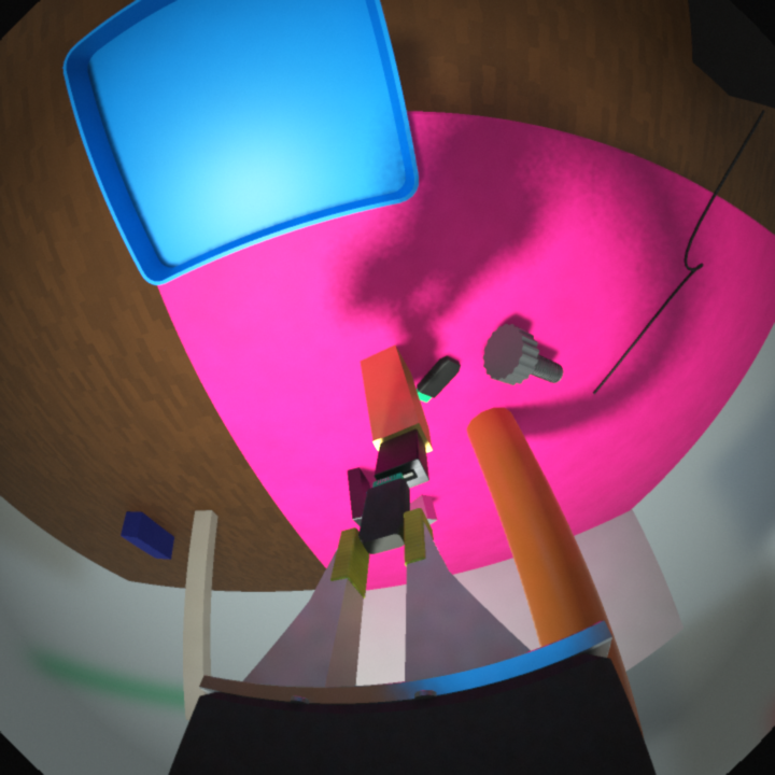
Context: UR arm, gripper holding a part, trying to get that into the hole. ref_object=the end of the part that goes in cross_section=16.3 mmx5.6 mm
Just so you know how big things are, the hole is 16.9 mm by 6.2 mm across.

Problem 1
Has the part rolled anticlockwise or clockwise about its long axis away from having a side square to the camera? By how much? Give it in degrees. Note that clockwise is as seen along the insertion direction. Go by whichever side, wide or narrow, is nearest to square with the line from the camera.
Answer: Anticlockwise, 27 deg

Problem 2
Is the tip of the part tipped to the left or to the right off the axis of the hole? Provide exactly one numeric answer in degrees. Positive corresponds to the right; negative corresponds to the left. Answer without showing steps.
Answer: -1

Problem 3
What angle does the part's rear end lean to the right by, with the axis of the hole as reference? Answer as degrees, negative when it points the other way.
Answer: 1

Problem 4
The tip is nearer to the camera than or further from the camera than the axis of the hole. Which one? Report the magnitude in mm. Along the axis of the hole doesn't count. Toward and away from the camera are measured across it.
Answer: Further, 1 mm

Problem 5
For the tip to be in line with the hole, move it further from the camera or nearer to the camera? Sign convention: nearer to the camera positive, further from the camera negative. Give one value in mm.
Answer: 1

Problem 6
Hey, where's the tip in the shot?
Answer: [389, 481]

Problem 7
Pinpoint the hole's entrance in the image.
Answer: [401, 478]

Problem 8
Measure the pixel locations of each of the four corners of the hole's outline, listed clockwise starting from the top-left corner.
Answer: [384, 479], [413, 468], [418, 477], [389, 488]

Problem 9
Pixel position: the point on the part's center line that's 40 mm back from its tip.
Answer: [384, 529]

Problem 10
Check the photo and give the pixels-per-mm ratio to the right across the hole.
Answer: 1.9

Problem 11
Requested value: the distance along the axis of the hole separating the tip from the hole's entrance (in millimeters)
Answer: 2 mm

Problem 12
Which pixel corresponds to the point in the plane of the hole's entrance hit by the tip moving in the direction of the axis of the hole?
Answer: [389, 478]
